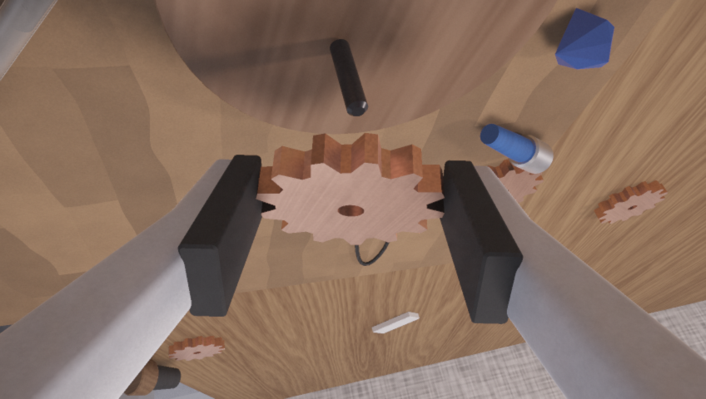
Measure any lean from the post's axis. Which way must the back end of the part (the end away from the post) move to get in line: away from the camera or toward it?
Toward it
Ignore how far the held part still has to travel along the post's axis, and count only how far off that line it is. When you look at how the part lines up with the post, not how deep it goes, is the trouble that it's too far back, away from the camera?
Yes
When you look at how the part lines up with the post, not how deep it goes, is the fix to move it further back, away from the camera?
No
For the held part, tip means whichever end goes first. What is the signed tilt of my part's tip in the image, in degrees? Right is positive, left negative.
14°
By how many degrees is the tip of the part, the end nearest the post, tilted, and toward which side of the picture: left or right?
14° to the right
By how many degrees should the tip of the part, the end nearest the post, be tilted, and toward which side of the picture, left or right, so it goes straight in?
14° to the left
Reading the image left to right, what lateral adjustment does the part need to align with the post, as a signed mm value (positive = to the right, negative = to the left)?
+6.5 mm
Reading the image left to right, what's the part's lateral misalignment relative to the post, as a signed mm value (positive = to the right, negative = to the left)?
-6.5 mm
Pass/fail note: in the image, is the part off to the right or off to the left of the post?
Off to the left
